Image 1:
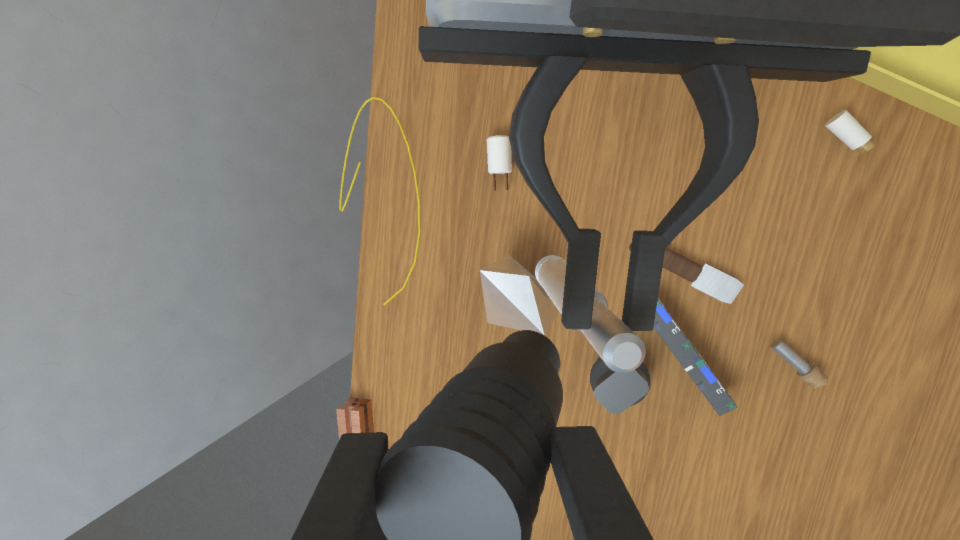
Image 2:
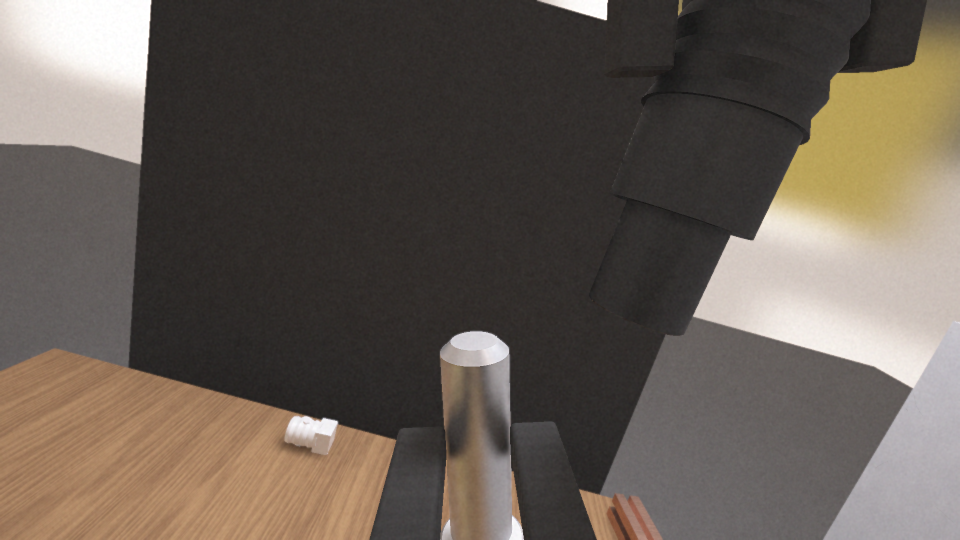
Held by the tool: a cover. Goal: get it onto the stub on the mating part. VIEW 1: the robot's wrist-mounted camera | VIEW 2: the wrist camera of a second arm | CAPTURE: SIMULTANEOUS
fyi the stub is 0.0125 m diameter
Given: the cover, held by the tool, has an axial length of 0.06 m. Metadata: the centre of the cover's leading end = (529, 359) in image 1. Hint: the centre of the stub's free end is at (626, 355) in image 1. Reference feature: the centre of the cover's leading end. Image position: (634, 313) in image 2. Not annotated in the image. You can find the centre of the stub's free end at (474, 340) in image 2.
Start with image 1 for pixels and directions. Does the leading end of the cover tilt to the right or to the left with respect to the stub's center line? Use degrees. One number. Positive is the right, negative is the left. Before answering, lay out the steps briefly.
Leading end at (529, 359)
50 mm back along its center line: (466, 475)
If it were straight, that would be at (573, 488)
The difference has a component of 104.7 px to the left
At about 6.03 px/mm, that's 104.7 / 6.03 = 17.4 mm
Its tail end leans asin(17.4 / 50) = 20° that way, so its leading end points to the right
So: 20
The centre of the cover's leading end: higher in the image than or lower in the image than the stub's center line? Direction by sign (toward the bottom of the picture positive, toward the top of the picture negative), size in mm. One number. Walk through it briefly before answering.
Leading end at (529, 359), stub at (626, 355)
Gap along the axis ≈ 3.8 mm
Pushed straight on, it lands at (527, 353)
Its miss has a component of 3.6 px toward the top of the picture
Scale that way ≈ 3.28 px/mm
Offset = 3.6 / 3.28 = 1.1 mm
So: -1.1
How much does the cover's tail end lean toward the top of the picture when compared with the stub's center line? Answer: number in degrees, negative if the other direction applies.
0
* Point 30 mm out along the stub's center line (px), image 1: (676, 412)
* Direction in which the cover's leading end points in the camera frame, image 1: [0.31, -0.20, 0.93]
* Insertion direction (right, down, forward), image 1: [-0.03, -0.22, 0.98]
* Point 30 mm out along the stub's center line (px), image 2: (467, 168)
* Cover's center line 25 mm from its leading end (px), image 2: (694, 177)
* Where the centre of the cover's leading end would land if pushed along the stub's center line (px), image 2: (633, 333)
